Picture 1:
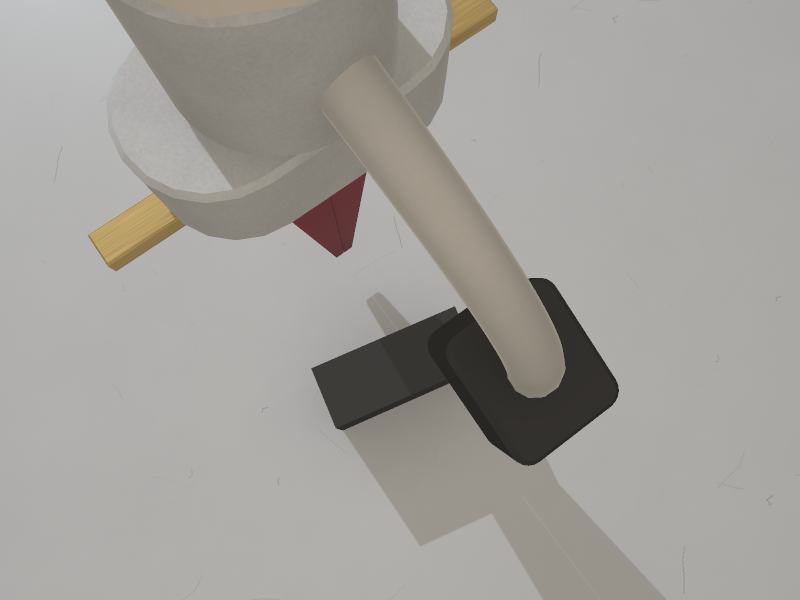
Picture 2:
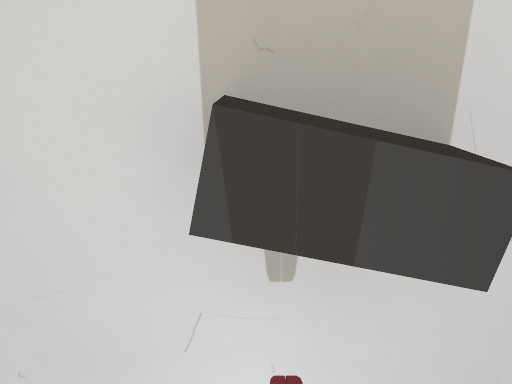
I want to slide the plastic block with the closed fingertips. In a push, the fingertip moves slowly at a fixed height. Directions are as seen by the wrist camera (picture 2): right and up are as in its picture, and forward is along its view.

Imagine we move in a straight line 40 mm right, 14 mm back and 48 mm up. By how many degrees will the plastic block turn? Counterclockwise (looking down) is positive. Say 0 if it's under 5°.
22

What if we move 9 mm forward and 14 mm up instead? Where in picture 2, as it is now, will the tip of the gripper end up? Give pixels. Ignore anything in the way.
[282, 321]
